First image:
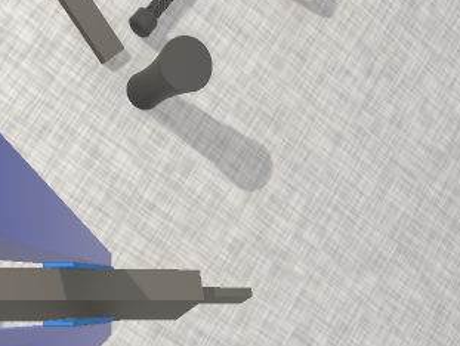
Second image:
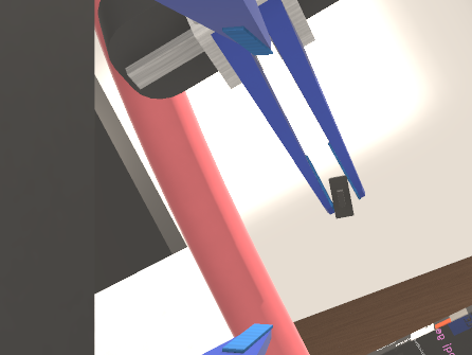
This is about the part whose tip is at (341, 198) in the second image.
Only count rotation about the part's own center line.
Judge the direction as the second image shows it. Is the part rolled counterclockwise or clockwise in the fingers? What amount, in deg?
clockwise, 18°

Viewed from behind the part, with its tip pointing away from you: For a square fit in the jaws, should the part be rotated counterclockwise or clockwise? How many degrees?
clockwise, 18°

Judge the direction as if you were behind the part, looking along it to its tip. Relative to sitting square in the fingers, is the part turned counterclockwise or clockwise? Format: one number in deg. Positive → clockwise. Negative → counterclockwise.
-18

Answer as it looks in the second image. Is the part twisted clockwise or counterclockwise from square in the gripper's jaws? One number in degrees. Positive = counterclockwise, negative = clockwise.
-18
